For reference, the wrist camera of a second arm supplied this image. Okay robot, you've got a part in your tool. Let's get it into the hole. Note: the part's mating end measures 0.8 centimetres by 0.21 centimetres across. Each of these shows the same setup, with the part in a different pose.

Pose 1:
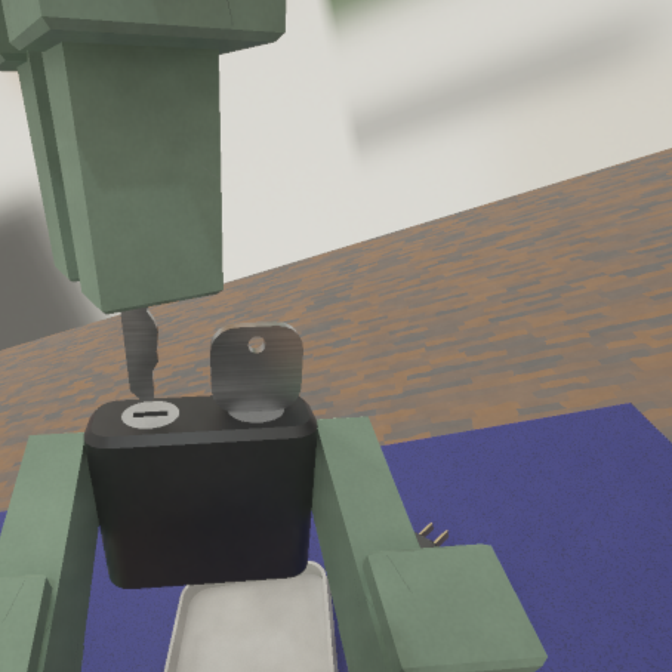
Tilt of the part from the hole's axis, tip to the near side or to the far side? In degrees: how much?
0°
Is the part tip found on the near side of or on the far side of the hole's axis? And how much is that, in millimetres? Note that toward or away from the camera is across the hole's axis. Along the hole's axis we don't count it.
0 mm
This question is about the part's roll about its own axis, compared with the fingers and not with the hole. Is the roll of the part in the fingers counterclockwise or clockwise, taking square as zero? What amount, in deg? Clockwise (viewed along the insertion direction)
25° clockwise
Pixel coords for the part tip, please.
(148, 399)

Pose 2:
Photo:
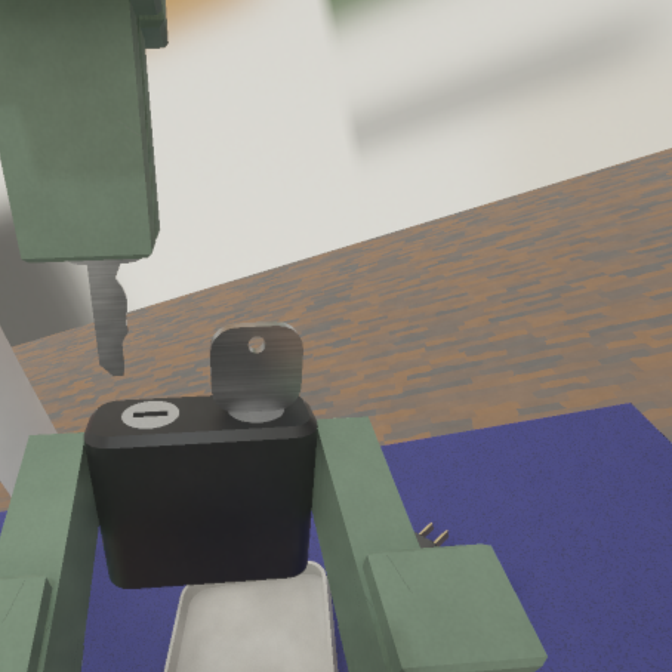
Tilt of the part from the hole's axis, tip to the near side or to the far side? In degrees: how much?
7° to the near side
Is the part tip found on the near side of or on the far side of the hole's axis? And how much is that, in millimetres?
2 mm to the far side
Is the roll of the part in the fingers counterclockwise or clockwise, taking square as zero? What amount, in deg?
5° counterclockwise
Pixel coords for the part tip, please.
(118, 374)

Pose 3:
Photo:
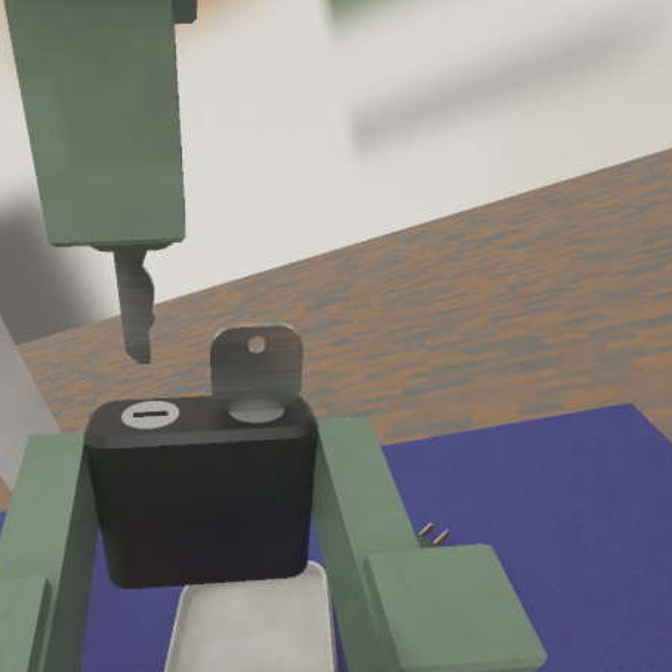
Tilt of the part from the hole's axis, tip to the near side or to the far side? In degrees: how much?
0°
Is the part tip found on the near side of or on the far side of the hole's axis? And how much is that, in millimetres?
0 mm
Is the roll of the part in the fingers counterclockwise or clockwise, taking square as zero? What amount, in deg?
0°
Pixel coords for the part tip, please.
(145, 362)

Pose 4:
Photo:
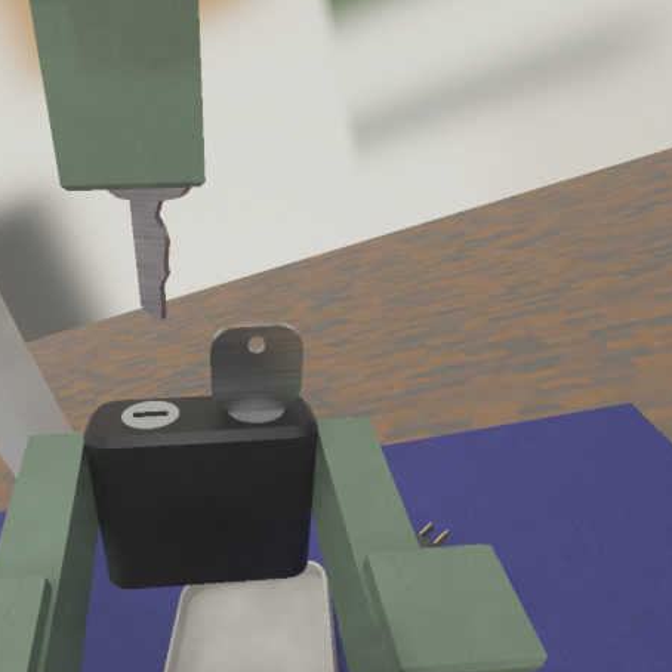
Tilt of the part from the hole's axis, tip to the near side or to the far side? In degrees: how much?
1° to the far side
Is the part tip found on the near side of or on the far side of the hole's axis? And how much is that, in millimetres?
3 mm to the far side
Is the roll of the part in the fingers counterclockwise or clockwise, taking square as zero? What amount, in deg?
29° clockwise
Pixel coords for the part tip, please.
(159, 318)

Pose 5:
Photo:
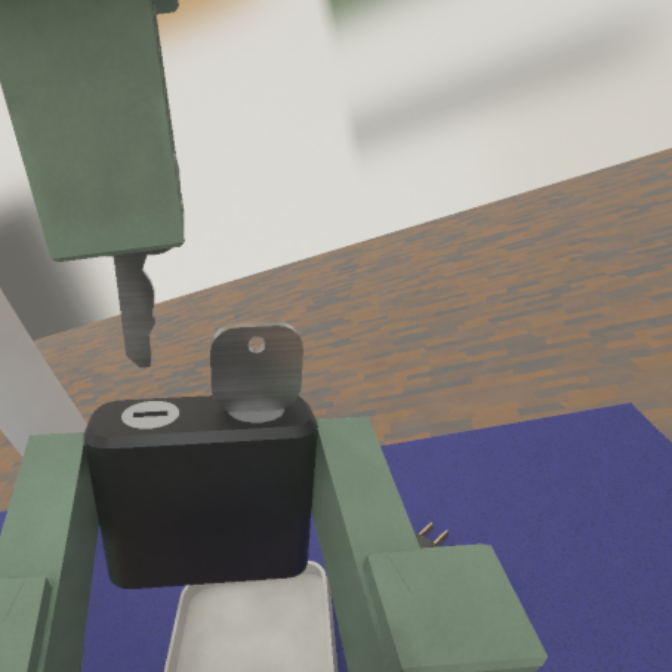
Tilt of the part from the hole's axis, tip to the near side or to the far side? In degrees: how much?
0°
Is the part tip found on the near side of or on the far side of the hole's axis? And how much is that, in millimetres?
0 mm
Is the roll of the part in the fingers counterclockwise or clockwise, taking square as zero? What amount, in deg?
0°
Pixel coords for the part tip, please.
(145, 365)

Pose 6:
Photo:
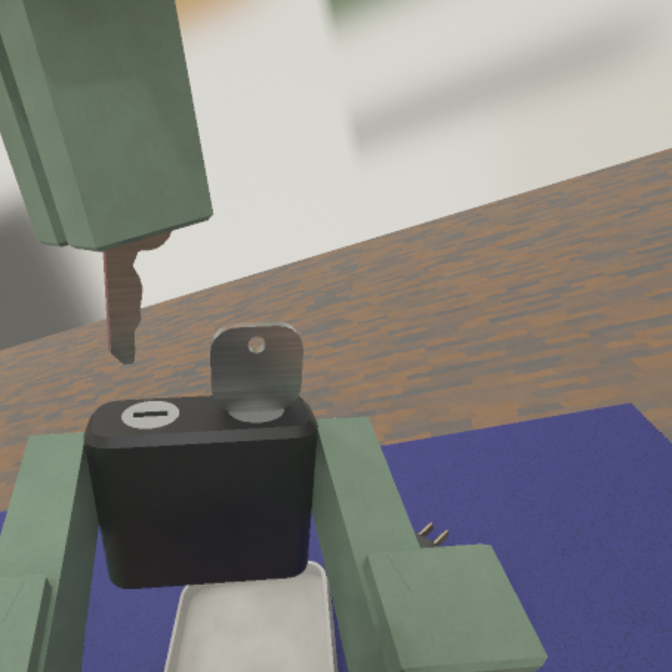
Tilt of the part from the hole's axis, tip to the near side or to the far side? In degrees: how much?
1° to the far side
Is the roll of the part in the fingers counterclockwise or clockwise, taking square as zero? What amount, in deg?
7° clockwise
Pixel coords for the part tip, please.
(127, 362)

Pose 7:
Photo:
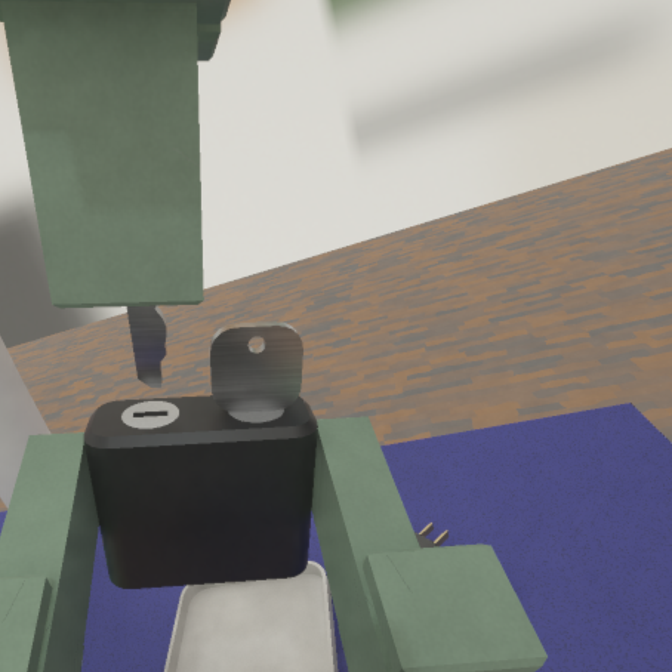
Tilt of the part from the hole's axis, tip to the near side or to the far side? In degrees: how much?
18° to the far side
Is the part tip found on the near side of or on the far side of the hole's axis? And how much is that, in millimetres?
0 mm
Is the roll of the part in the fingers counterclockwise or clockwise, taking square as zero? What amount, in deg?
0°
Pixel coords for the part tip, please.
(156, 384)

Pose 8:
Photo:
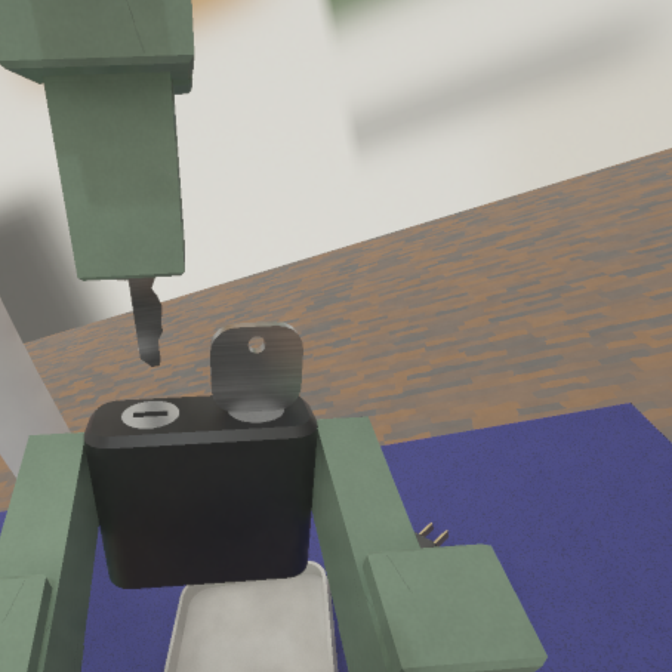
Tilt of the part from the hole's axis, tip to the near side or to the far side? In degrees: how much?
2° to the far side
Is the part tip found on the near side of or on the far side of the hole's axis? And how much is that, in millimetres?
24 mm to the far side
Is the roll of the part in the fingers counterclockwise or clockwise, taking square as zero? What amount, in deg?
10° counterclockwise
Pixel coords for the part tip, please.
(155, 364)
